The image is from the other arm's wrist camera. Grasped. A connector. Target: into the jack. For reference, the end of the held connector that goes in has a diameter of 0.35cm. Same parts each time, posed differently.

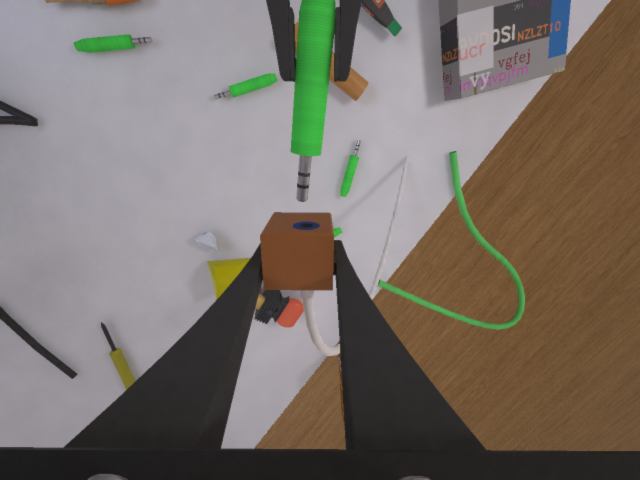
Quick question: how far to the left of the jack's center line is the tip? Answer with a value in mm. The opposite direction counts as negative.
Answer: +1.2
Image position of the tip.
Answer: (301, 200)
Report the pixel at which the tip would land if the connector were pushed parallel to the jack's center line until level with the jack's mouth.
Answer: (302, 221)
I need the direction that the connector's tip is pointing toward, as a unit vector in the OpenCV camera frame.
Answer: [-0.11, 0.89, 0.45]

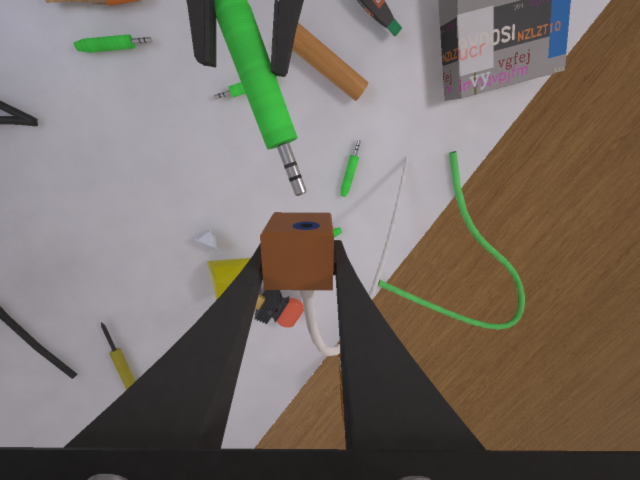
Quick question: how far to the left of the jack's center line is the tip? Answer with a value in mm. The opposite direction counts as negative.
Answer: +1.2
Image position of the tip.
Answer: (301, 194)
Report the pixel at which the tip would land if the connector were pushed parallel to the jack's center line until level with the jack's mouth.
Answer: (302, 229)
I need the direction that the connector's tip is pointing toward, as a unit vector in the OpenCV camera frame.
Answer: [0.34, 0.91, 0.22]
